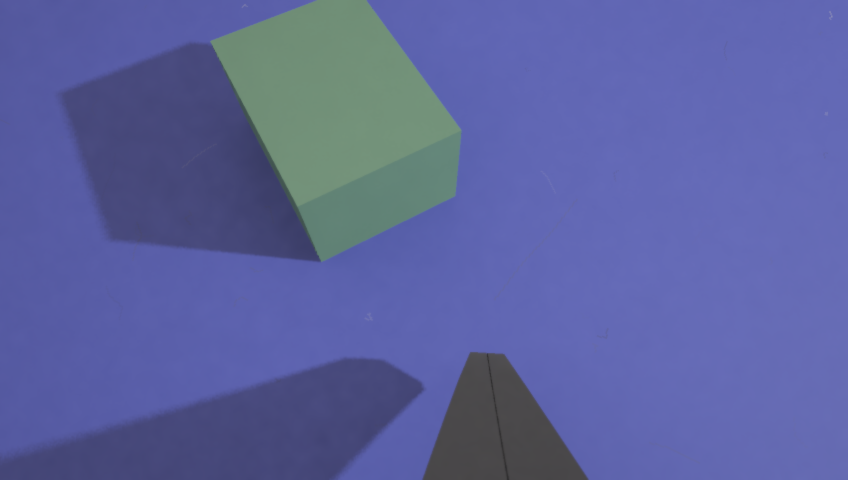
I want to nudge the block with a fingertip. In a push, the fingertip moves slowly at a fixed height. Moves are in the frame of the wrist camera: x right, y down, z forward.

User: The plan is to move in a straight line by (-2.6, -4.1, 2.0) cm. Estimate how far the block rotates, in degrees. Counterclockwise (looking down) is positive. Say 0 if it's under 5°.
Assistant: 0

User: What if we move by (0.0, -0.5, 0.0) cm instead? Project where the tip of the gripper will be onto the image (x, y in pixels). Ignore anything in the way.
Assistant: (485, 342)

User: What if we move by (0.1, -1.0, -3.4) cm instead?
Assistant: (521, 348)

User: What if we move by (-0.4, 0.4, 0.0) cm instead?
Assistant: (466, 385)
